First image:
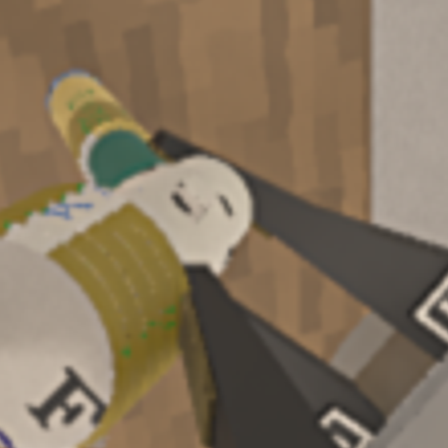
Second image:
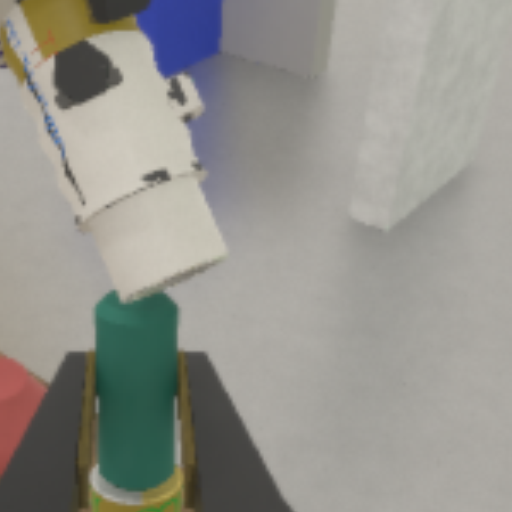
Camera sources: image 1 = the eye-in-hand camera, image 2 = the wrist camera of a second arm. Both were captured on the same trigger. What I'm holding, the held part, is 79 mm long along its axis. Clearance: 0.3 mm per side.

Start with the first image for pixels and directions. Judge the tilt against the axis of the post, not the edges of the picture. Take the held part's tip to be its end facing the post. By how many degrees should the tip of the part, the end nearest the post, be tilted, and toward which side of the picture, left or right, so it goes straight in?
36° to the left
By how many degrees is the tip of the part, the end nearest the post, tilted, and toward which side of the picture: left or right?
36° to the right
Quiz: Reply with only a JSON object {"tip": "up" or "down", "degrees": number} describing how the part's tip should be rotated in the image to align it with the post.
{"tip": "down", "degrees": 3}
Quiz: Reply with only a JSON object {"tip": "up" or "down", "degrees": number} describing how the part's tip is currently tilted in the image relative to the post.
{"tip": "up", "degrees": 3}
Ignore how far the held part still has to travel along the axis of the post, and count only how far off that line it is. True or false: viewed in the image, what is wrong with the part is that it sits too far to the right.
True
